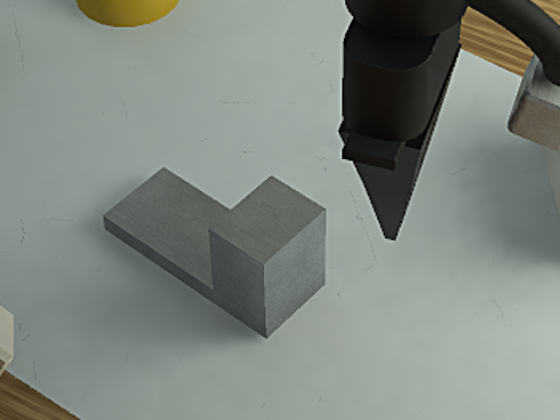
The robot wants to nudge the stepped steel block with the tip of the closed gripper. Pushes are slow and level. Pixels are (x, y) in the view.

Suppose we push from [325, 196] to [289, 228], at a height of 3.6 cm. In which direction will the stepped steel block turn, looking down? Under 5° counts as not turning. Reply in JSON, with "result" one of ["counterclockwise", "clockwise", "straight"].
{"result": "clockwise"}
